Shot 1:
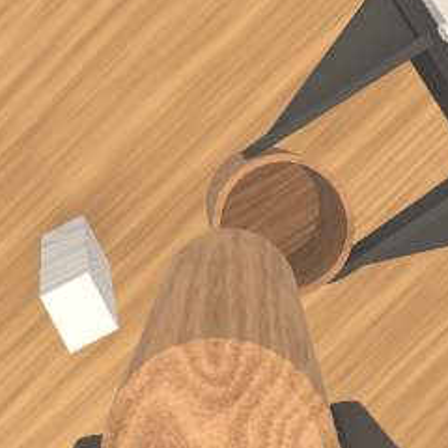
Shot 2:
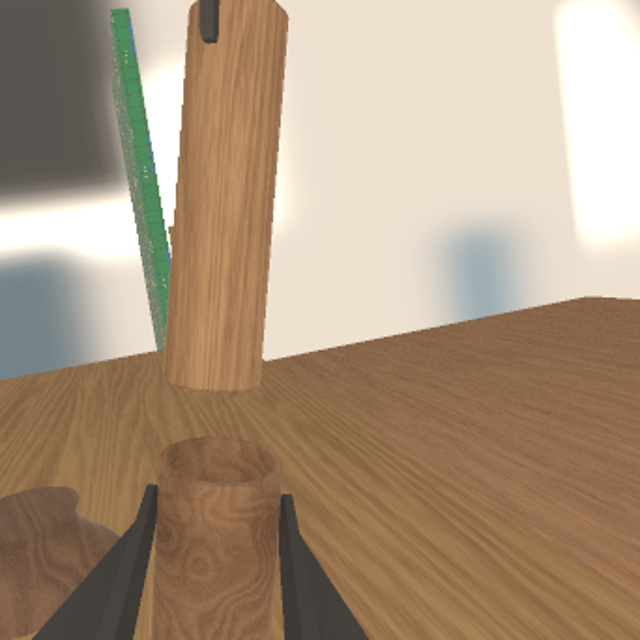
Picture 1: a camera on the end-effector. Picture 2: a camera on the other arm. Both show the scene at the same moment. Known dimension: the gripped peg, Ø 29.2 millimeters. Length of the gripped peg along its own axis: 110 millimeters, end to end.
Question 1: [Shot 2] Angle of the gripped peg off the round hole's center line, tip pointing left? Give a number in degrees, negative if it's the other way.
1
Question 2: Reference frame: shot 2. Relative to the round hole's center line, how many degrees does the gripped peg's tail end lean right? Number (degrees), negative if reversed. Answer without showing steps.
1
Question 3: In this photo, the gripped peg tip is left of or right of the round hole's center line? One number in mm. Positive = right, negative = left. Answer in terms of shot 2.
-4.1
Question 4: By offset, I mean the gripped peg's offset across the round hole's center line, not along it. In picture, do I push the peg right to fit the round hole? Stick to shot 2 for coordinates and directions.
Yes
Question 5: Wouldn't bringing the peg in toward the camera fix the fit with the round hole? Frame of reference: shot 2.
Yes
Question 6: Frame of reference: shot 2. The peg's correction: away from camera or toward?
Toward the camera.
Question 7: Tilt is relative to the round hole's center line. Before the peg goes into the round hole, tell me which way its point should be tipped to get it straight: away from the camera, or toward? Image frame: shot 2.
Away
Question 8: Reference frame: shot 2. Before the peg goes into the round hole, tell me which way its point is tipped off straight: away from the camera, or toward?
Toward
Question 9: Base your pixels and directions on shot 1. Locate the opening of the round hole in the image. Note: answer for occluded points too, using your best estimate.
(283, 225)
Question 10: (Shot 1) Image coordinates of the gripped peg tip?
(230, 294)
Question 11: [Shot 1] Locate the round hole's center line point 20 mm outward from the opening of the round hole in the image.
(293, 235)
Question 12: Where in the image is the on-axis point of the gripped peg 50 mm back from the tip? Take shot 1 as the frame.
(226, 348)
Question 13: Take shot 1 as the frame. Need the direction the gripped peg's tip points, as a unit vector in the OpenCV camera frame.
[0.06, 0.06, 1.00]
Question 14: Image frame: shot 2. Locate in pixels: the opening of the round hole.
(221, 459)
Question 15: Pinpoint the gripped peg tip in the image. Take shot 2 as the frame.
(210, 386)
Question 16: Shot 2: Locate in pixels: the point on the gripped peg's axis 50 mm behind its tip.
(223, 218)
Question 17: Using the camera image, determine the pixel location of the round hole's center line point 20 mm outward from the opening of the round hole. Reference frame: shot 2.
(225, 386)
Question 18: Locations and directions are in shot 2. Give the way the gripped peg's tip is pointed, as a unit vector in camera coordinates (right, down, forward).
[-0.08, 1.00, 0.04]
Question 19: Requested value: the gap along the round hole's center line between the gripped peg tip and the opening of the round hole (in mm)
14.7 mm
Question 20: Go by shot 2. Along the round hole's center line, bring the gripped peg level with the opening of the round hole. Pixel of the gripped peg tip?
(208, 434)
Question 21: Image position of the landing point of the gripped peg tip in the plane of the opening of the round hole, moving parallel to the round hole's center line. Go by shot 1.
(226, 283)
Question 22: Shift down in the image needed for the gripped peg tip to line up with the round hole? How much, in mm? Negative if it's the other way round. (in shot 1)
-13.3
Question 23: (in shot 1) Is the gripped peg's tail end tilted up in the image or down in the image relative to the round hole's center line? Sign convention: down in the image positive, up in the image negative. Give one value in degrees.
1
